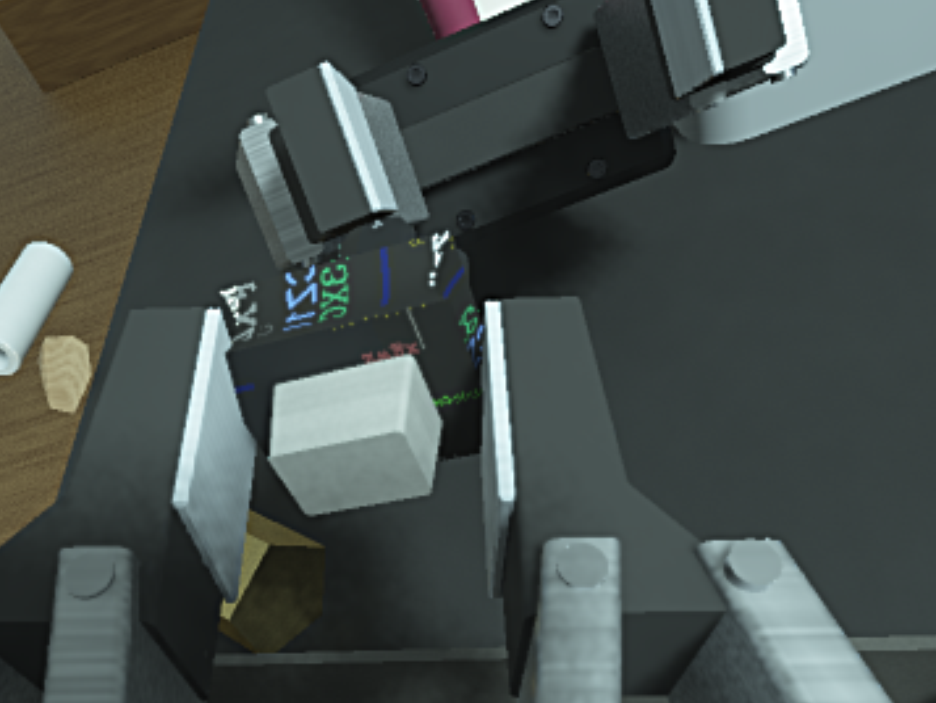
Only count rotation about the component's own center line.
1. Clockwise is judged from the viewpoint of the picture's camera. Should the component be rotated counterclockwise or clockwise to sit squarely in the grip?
clockwise

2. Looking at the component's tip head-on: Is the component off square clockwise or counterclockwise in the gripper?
clockwise

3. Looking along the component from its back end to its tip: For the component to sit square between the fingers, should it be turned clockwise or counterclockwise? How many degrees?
16° clockwise

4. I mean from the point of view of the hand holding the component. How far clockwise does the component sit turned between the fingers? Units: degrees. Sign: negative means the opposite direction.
-16
